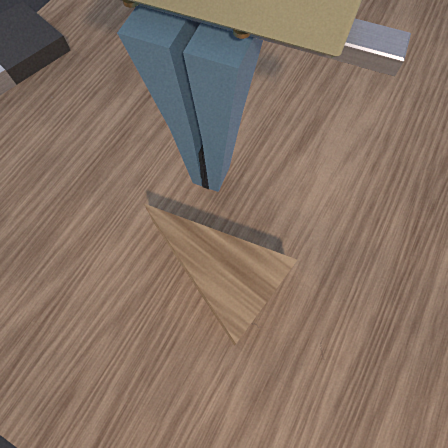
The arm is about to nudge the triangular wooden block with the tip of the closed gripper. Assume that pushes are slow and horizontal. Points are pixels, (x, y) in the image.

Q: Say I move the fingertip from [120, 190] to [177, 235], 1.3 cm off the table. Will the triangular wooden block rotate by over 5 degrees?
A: No
